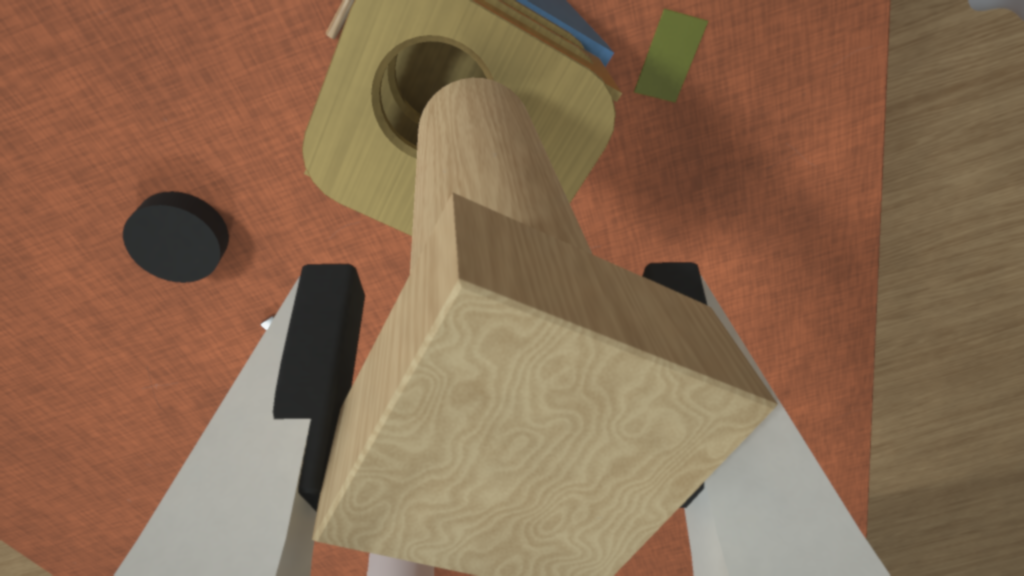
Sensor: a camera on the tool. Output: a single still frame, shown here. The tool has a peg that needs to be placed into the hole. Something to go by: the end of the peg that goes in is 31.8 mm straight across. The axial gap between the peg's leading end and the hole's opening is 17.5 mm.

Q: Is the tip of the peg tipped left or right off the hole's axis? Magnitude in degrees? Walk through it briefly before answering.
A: Tip at [475, 136]
50 mm back along its center line: [490, 212]
If it were straight, that would be at [467, 212]
The difference has a component of 21.6 px right
At about 4.75 px/mm, that's 21.6 / 4.75 = 4.5 mm
Its rear end leans asin(4.5 / 50) = 5° that way, so its tip points left
Final answer: 5° left
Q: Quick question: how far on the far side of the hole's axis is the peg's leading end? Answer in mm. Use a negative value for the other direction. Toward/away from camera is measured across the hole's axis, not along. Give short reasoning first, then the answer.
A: Tip at [475, 136], hole at [434, 102]
Gap along the axis ≈ 17.5 mm
Pushed straight in, it lands at [477, 117]
Its miss has a component of 4.2 px farther from the camera
Scale that way ≈ 3.28 px/mm
Offset = 4.2 / 3.28 = 1.3 mm
Final answer: 1.3
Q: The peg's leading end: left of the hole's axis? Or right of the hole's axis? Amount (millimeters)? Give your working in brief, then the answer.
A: Tip at [475, 136], hole at [434, 102]
Gap along the axis ≈ 17.5 mm
Pushed straight in, it lands at [477, 117]
Its miss has a component of 44.9 px right
Scale that way ≈ 3.35 px/mm
Offset = 44.9 / 3.35 = 13.4 mm
Final answer: 13.4 mm right
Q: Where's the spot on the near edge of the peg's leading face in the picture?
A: [488, 79]
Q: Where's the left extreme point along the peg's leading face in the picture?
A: [419, 123]
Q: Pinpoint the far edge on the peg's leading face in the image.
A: [463, 187]
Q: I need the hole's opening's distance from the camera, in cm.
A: 19.1 cm
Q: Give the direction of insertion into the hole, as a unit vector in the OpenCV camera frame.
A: [-0.02, -0.54, 0.84]
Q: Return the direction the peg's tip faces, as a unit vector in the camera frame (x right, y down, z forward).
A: [-0.11, -0.53, 0.84]
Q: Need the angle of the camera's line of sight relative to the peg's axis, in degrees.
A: 19
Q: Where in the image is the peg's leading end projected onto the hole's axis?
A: [429, 119]
